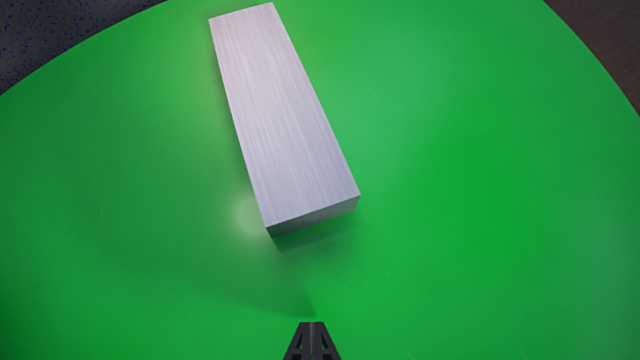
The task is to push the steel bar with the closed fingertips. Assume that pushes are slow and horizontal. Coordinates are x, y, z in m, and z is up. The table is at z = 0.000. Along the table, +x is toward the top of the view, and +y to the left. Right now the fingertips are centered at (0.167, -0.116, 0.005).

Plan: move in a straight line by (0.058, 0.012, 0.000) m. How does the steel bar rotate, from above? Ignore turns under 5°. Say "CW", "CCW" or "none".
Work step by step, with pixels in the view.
The push goes from (311, 325) to (287, 202).
In the view, it goes mostly up.
The center of mass is at (269, 98). Projected to the push's height, it's at (271, 105).
The push's line passes through the center of mass.
Pushing up, through the center of mass, slides it with almost no turn.
Answer: none

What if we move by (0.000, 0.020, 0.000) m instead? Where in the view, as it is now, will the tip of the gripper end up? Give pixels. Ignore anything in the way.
(266, 323)
